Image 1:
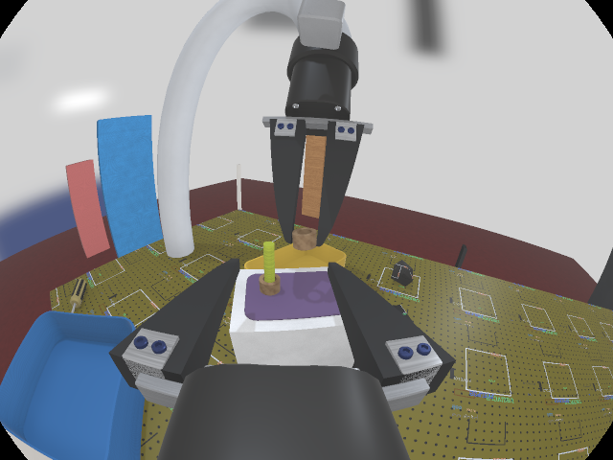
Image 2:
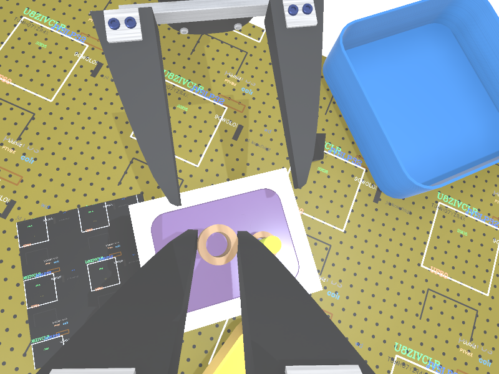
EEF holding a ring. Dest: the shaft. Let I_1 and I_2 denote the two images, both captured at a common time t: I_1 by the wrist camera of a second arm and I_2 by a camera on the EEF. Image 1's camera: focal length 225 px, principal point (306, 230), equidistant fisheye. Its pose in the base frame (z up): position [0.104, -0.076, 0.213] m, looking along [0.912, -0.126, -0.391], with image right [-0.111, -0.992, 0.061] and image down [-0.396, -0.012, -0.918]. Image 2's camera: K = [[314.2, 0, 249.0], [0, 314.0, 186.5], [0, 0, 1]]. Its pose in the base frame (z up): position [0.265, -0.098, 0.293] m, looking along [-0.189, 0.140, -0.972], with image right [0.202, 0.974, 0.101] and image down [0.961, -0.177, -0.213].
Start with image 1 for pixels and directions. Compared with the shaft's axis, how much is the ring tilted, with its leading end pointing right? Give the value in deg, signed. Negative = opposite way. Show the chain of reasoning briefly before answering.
Leading end at (305, 245)
10 mm back along its center line: (304, 233)
If it were straight, that would be at (305, 234)
The difference has a component of 1.5 px left
At about 1.31 px/mm, that's 1.5 / 1.31 = 1.1 mm
Its tail end leans asin(1.1 / 10) = 6° that way, so its leading end points right
So: 6
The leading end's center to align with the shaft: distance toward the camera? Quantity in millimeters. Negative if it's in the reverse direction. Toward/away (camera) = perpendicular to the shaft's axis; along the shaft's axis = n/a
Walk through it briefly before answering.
Leading end at (305, 245), shaft at (268, 243)
Gap along the axis ≈ 1.6 mm
Pushed straight on, it lands at (304, 247)
Its miss has a component of 2.7 px toward the camera
Scale that way ≈ 0.58 px/mm
Offset = 2.7 / 0.58 = 4.7 mm
So: -4.7
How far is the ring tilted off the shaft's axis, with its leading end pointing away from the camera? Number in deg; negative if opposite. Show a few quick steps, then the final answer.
If it were straight, the ring would be seen about 63° from end-on
It's seen about 67° from end-on
Its tail end leans 67 - 63 = 4° away from the camera, so its leading end points toward the camera
So: -4
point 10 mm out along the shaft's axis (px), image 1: (268, 232)
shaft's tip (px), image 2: (272, 244)
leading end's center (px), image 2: (215, 244)
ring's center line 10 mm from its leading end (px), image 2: (218, 244)
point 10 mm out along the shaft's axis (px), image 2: (276, 243)
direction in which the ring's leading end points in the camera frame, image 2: [-0.22, 0.16, 0.96]
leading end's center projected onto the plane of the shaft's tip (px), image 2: (215, 244)
